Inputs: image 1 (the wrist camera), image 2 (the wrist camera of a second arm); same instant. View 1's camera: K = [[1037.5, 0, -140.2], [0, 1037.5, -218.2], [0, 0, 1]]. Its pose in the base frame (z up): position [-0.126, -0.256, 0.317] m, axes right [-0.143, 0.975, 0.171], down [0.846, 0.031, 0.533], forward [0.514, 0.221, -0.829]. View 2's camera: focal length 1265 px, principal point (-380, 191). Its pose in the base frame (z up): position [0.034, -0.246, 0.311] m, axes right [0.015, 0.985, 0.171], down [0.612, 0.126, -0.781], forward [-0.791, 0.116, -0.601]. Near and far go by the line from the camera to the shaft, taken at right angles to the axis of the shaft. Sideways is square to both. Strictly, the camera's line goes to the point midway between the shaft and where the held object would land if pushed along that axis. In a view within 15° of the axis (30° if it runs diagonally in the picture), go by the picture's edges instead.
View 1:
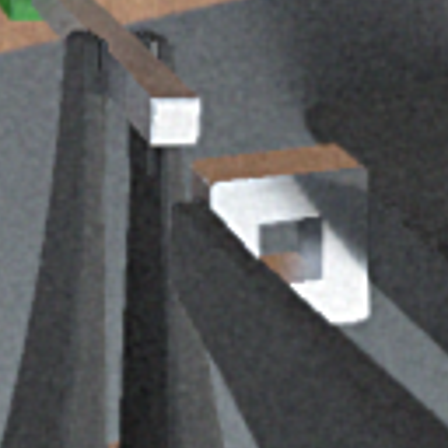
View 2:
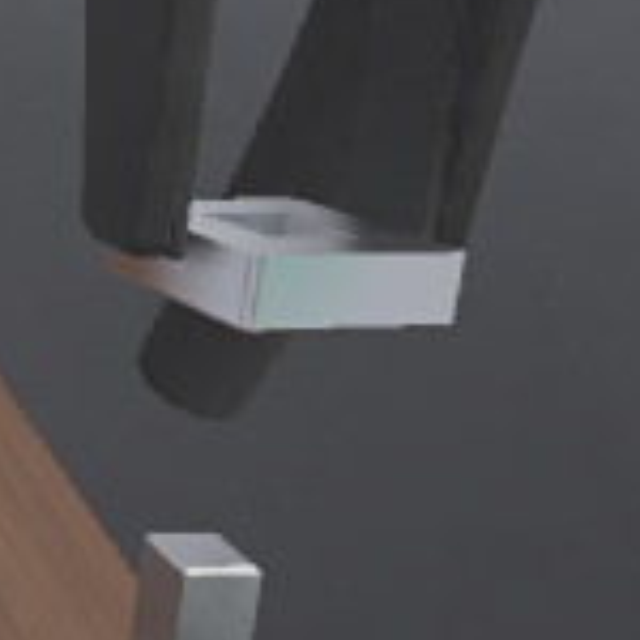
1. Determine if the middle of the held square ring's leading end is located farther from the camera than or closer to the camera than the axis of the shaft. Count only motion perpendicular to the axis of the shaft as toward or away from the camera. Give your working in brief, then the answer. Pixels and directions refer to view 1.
View 1: leading end at (265, 224), shaft at (176, 122)
View 2: leading end at (267, 295), shaft at (202, 549)
Let g be the gap along the axis, d the offset away from view 1's camera, and s the offset to the right in view 1
s ≈ -0.6 mm
In view 1 it looks 13.3 mm out along the axis: 0.54 g + 0.84 d = 13.3
In view 2 it looks 19.2 mm out along the axis: 0.91 g - 0.08 d + 0.4 s = 19.2
Solving: g = 21.5 mm, d = 2.0 mm
=> farther
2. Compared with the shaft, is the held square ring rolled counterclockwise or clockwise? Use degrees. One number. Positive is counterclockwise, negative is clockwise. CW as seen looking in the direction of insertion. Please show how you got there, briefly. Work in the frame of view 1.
Across its leading end, its midline runs from (190, 233) to (338, 215)
Matched to the shaft, that would run from (190, 226) to (338, 222)
So it's rolled about 6° counterclockwise
=> +6
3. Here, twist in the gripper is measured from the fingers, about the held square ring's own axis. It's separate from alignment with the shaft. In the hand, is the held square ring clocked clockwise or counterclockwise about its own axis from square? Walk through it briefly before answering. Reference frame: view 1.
Across its leading end, its midline runs from (190, 233) to (338, 215)
Square in the fingers, that would run from (190, 226) to (338, 222)
So it's rolled about 6° counterclockwise
=> counterclockwise
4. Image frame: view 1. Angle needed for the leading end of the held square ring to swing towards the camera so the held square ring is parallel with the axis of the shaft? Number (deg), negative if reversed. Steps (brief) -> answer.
If it were straight, the held square ring would be seen about 39° from end-on
It's seen about 39° from end-on
Its rear end leans 39 - 39 = 0°
=> 0
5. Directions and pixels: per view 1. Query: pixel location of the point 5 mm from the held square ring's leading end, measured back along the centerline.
(289, 249)
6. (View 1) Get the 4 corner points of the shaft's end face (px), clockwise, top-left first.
(157, 102), (197, 102), (194, 142), (154, 143)
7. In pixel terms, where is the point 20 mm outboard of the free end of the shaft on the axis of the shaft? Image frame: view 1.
(251, 201)
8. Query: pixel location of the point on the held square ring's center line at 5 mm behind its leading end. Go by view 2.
(277, 229)
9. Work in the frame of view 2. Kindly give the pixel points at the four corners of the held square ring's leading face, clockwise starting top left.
(101, 266), (286, 263), (457, 327), (244, 334)
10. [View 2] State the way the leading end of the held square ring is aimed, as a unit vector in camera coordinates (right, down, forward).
[-0.04, 0.98, 0.21]
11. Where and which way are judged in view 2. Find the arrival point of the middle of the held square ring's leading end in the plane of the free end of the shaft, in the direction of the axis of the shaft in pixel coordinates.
(227, 560)
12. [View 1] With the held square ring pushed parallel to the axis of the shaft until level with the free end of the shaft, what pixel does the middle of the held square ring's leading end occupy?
(182, 136)
